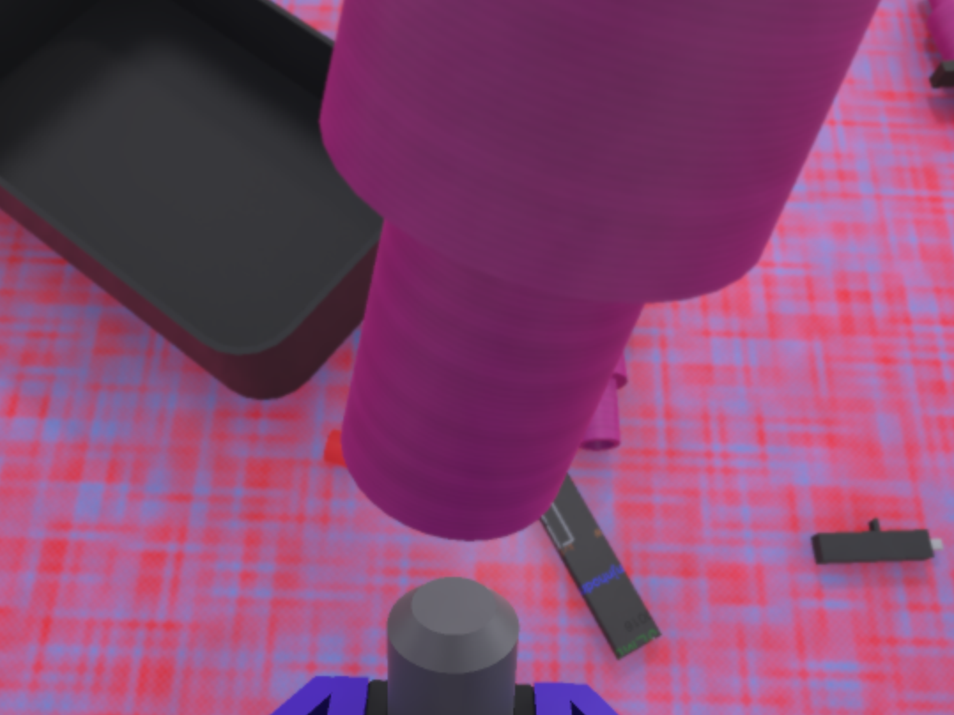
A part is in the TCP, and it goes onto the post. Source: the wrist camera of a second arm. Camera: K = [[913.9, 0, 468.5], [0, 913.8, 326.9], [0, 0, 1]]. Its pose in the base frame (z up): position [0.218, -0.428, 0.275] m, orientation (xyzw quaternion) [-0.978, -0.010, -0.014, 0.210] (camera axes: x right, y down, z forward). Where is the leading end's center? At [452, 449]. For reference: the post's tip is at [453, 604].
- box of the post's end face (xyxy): [411, 576, 495, 634]
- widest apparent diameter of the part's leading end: 225 px
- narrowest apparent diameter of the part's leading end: 166 px
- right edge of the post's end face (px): [496, 605]
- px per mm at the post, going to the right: 13.3
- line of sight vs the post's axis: 49°
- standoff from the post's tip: 15.1 mm
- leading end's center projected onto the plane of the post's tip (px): [447, 627]
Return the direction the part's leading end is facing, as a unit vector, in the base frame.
[-0.19, -0.42, -0.89]
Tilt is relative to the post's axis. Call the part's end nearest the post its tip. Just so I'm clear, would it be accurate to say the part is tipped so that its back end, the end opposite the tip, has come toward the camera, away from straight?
Yes
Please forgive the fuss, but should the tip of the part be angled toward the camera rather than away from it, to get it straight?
Yes
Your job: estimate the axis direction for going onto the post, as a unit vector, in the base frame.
[0.00, -0.67, -0.75]
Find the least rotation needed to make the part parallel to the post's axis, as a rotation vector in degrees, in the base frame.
[-16, -8, 8]
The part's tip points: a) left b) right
a
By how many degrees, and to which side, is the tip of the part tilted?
11° to the left
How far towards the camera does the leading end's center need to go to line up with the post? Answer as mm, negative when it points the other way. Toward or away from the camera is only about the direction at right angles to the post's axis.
-2.5
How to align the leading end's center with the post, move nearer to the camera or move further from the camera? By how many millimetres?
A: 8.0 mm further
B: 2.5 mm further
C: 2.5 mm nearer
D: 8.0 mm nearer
B
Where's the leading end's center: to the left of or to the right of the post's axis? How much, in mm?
0.4 mm left
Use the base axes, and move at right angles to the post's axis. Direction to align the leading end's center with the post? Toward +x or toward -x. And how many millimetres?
0.5 mm +x
